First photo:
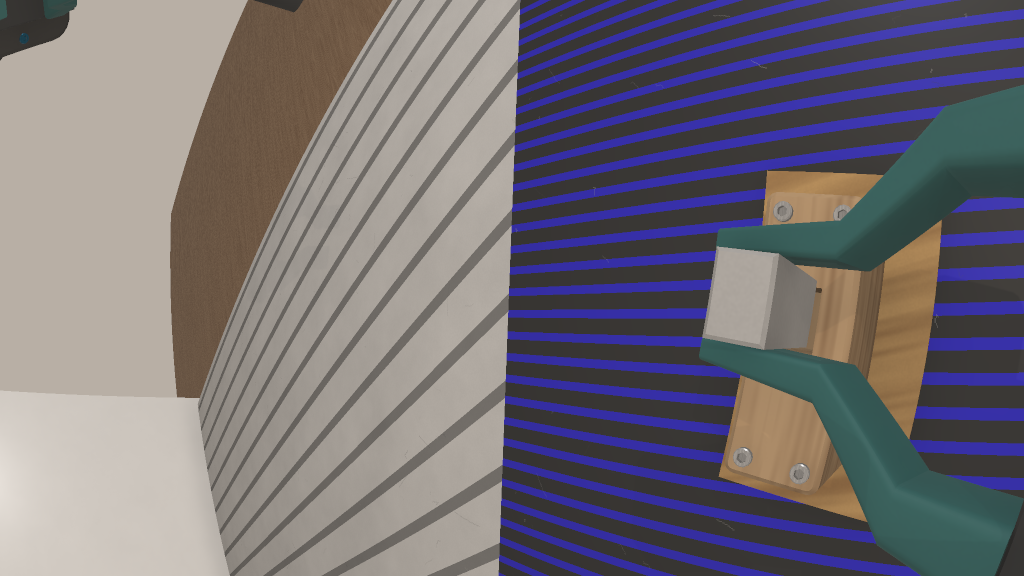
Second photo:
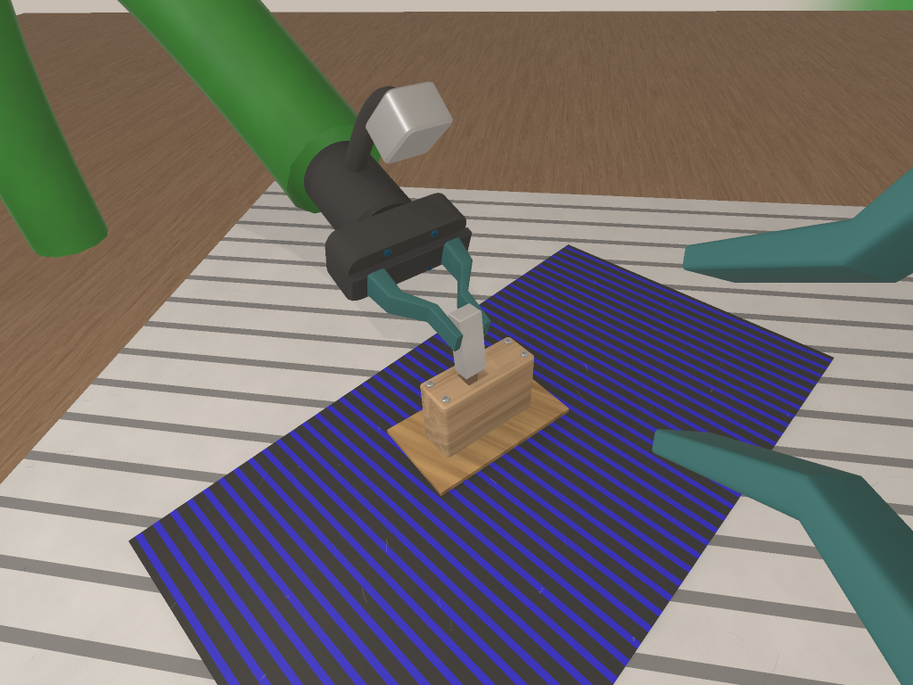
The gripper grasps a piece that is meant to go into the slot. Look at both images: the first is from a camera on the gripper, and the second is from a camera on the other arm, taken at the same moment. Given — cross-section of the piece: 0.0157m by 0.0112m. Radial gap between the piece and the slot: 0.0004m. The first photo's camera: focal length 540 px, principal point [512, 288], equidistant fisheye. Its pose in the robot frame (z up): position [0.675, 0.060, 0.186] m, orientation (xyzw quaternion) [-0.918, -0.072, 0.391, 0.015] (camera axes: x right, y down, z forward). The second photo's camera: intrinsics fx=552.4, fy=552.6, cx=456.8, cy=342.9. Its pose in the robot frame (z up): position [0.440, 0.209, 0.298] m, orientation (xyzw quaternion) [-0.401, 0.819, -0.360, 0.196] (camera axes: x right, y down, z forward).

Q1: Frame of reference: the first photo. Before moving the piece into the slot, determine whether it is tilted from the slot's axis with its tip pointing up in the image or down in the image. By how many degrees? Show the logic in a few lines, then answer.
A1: Tip at [790, 310]
30 mm back along its center line: [760, 302]
If it were straight, that would be at [747, 303]
The difference has a component of 2.7 px up in the image
At about 5.29 px/mm, that's 2.7 / 5.29 = 0.5 mm
Its back end leans asin(0.5 / 30) = 1° that way, so its tip points down in the image
Answer: 1° down
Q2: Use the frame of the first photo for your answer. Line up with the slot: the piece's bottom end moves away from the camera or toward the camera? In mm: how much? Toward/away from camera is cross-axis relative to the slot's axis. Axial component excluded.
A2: 0.0 mm
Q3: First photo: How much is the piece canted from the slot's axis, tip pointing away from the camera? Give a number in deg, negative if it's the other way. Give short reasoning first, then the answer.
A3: If it were straight, the piece would be seen about 16° from end-on
It's seen about 12° from end-on
Its back end leans 16 - 12 = 4° toward the camera, so its tip points away from the camera
Answer: +4
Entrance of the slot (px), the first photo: [795, 318]
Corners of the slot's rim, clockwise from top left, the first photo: [777, 282], [822, 288], [811, 355], [767, 347]
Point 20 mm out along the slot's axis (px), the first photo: [770, 315]
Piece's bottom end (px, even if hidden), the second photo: [471, 370]
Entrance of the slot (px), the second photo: [473, 374]
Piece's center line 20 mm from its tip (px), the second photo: [468, 345]
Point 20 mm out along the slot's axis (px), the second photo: [472, 351]
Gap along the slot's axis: 5.0 mm
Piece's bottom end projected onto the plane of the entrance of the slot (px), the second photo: [471, 375]
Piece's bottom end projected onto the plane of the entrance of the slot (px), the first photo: [796, 311]
